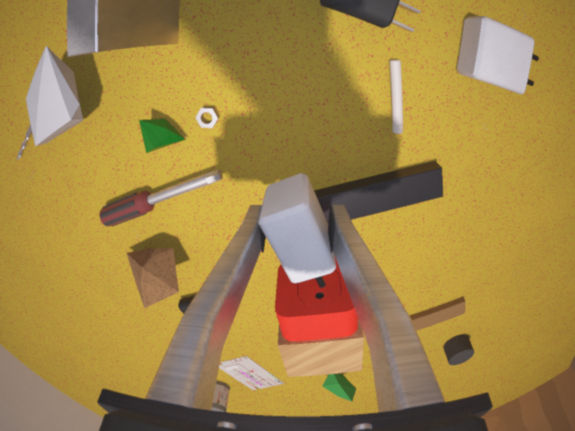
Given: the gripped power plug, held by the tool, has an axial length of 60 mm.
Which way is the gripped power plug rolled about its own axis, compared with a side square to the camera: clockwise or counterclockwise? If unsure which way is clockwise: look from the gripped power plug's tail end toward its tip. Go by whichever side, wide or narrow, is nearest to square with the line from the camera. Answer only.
clockwise
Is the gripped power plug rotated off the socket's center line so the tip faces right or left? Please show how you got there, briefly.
Tip at (321, 275)
50 mm back along its center line: (290, 210)
If it were straight, that would be at (313, 205)
The difference has a component of 22.9 px left
At about 1.9 px/mm, that's 22.9 / 1.9 = 12.1 mm
Its tail end leans asin(12.1 / 50) = 14° that way, so its tip points right
=> right
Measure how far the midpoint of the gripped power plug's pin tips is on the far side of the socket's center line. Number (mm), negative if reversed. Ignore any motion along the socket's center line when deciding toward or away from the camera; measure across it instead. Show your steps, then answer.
Tip at (321, 275), socket at (318, 285)
Gap along the axis ≈ 14.8 mm
Pushed straight in, it lands at (323, 291)
Its miss has a component of 6.7 px closer to the camera
Scale that way ≈ 1.09 px/mm
Offset = 6.7 / 1.09 = 6.1 mm
=> -6.1
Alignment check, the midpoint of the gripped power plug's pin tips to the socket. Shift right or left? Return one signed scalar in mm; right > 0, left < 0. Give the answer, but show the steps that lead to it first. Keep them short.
Tip at (321, 275), socket at (318, 285)
Gap along the axis ≈ 14.8 mm
Pushed straight in, it lands at (323, 291)
Its miss has a component of 4.1 px right
Scale that way ≈ 1.52 px/mm
Offset = 4.1 / 1.52 = 2.7 mm
=> -2.7
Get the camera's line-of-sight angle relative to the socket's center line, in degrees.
44°
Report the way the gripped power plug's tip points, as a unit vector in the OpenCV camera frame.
[0.40, 0.80, 0.44]
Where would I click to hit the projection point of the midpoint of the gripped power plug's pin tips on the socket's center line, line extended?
(316, 269)
